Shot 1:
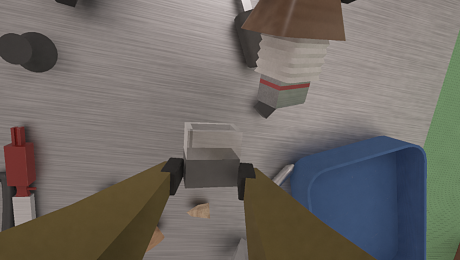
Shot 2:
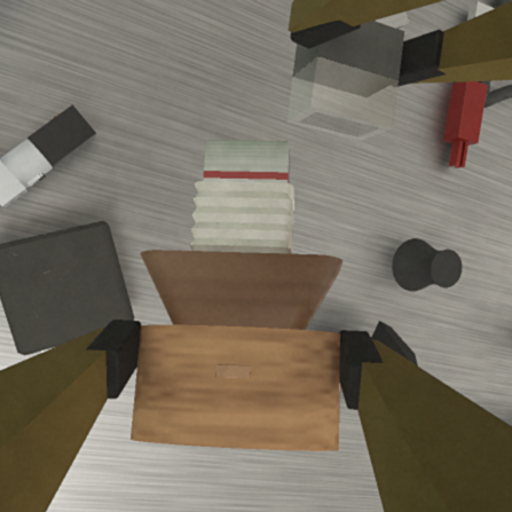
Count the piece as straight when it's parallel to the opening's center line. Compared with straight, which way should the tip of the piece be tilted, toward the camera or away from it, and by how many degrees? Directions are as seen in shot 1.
Toward the camera, 11°
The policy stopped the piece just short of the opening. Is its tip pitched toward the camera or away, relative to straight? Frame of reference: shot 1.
Its tip is pitched away from the camera.
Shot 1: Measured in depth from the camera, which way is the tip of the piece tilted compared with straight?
Away from the camera
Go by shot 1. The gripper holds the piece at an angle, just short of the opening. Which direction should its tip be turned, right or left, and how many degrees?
Right, 3 degrees
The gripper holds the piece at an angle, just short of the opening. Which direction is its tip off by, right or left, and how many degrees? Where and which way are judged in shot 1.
Left, 3 degrees
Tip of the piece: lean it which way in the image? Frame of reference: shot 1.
Right
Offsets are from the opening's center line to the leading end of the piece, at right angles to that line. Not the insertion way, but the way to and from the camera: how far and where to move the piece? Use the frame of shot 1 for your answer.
1 mm farther from the camera
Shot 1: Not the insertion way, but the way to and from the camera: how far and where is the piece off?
1 mm too close to the camera
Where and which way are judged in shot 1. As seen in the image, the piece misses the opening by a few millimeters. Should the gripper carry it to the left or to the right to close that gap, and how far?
To the left, 26 mm
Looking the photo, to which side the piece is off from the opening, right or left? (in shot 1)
Right
